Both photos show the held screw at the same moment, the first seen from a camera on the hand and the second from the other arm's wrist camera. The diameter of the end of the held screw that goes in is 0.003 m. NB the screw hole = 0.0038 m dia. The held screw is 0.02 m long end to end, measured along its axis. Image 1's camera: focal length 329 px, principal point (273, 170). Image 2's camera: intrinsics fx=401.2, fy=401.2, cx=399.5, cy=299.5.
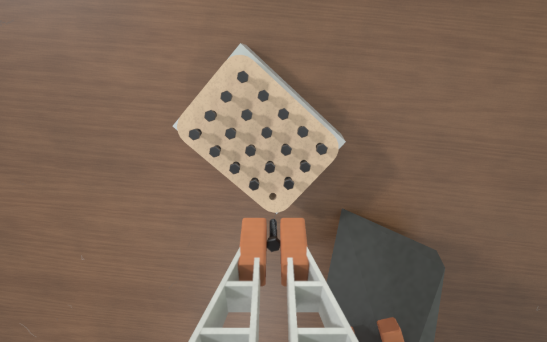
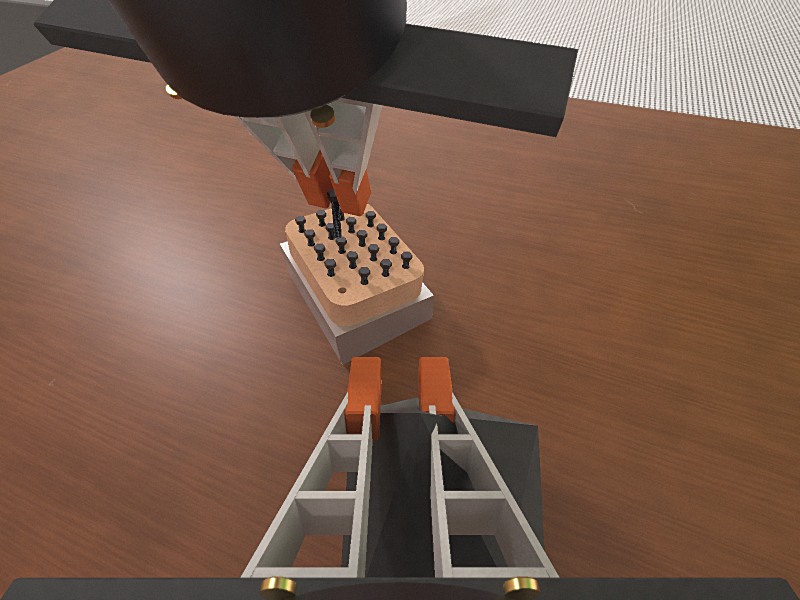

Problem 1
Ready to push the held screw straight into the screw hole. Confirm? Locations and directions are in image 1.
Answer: Yes. It's lined up and straight, so push it straight in.
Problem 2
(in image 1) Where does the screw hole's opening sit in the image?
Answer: (272, 196)
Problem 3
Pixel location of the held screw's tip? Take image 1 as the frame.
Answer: (273, 221)
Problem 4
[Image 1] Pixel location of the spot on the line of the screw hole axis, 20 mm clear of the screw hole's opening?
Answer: (273, 211)
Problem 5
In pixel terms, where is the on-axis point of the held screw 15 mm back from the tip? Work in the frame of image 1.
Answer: (273, 238)
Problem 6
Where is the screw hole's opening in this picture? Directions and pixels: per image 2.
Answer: (342, 290)
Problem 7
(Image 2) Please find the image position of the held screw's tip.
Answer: (338, 236)
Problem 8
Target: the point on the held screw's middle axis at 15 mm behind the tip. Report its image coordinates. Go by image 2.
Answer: (335, 204)
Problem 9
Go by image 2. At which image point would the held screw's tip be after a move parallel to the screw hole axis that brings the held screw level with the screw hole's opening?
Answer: (342, 290)
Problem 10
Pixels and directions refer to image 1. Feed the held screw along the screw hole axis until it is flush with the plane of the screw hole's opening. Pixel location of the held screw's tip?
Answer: (272, 196)
